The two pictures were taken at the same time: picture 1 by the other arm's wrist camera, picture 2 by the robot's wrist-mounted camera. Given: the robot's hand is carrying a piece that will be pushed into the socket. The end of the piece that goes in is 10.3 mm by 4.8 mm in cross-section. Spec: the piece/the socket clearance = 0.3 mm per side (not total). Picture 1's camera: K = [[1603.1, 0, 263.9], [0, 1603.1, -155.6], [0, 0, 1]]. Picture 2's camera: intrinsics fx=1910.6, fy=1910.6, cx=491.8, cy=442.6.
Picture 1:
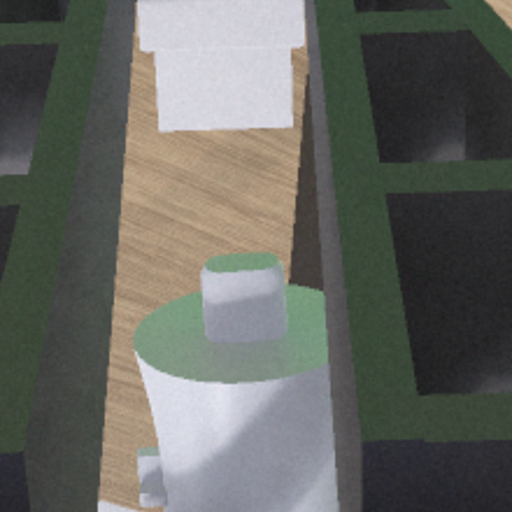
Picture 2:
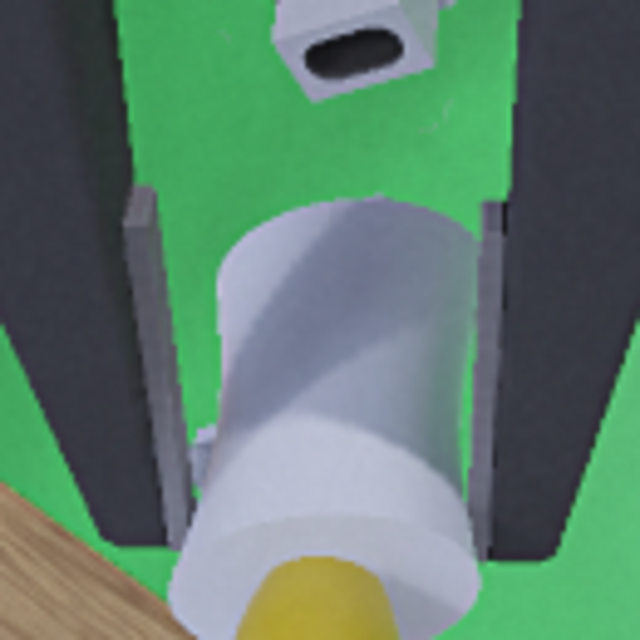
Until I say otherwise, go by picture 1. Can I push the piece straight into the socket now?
No. Tilt the piece's rear end 4° away from the viewer, pivoting on its tip. Move the piece 1.1 mm to the left and 2.1 mm toward the viewer. Then push it straight in.
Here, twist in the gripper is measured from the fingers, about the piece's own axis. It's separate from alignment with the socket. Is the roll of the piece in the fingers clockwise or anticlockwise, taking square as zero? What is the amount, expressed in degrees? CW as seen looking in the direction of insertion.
22° anticlockwise
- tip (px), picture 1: [241, 262]
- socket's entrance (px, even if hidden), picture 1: [226, 108]
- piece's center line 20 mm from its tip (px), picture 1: [251, 402]
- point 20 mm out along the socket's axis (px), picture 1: [232, 253]
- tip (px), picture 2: [357, 215]
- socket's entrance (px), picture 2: [353, 54]
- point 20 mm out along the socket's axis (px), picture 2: [341, 185]
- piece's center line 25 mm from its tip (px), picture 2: [341, 394]
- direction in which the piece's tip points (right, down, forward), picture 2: [0.02, -0.76, 0.65]
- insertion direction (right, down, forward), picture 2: [0.02, -0.81, 0.59]
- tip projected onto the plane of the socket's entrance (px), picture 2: [370, 65]
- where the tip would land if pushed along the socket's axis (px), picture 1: [235, 98]
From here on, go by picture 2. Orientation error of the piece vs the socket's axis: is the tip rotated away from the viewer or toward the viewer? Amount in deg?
4° away
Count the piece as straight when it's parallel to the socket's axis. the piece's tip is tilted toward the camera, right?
no
